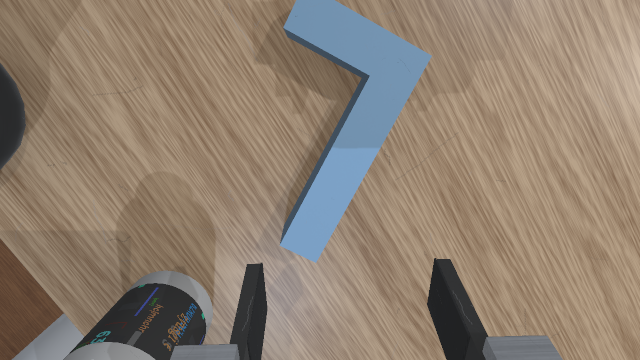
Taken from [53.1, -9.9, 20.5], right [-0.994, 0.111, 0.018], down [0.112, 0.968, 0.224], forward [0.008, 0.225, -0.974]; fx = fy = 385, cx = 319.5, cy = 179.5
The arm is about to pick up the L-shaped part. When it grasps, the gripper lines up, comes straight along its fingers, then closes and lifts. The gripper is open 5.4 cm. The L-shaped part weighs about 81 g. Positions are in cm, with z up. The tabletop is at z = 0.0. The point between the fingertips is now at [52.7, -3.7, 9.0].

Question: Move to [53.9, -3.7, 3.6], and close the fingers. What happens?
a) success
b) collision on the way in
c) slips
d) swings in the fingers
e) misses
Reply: e

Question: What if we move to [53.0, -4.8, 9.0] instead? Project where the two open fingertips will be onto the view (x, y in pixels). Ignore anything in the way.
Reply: [249, 255] and [416, 251]

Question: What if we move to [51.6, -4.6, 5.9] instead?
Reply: [298, 224] and [432, 221]

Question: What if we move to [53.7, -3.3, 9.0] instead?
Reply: [235, 301] and [399, 297]

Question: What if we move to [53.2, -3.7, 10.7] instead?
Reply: [240, 317] and [430, 312]
